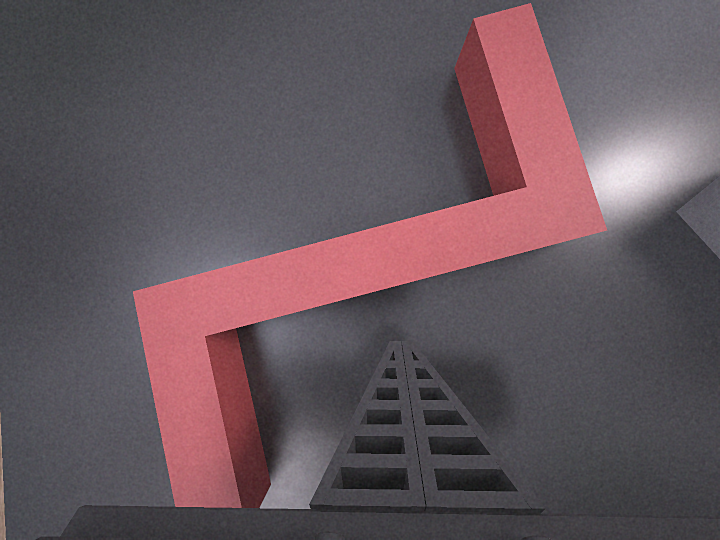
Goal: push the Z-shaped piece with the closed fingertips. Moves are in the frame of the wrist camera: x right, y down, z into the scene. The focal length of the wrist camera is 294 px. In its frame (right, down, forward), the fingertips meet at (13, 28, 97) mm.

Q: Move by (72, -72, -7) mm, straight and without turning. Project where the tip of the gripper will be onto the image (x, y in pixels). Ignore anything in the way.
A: (637, 126)

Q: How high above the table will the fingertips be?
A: 28 mm

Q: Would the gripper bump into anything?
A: Yes.
